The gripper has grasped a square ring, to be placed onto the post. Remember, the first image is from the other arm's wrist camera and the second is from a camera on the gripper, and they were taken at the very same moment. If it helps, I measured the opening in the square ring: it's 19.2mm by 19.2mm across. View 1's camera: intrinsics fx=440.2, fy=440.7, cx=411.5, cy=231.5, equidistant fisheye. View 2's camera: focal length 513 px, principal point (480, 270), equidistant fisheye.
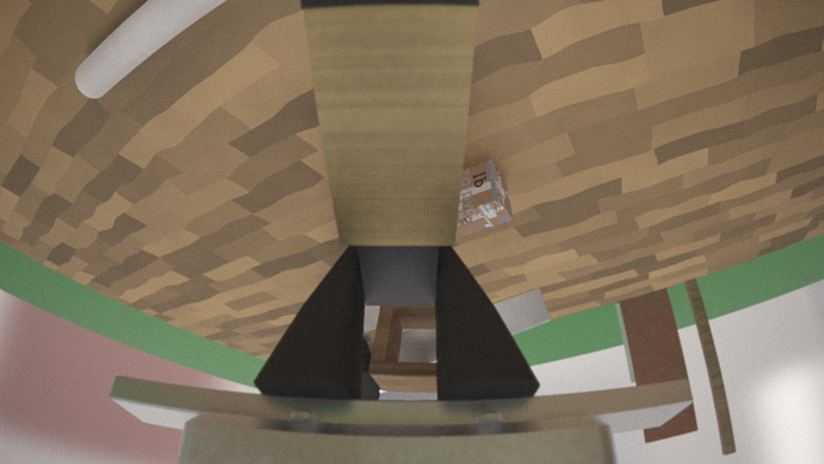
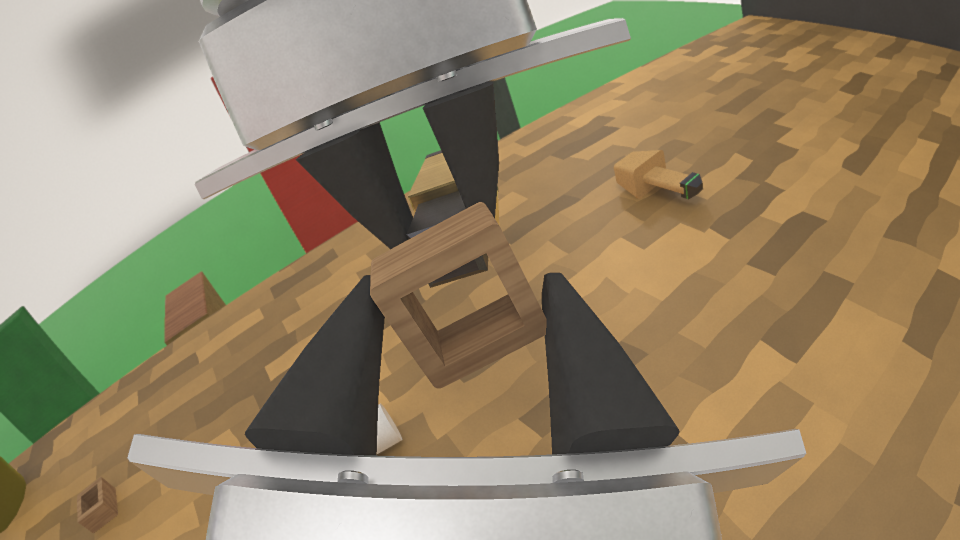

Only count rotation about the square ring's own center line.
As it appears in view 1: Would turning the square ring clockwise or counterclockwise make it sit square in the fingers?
Counterclockwise
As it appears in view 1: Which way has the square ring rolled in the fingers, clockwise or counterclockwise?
Clockwise
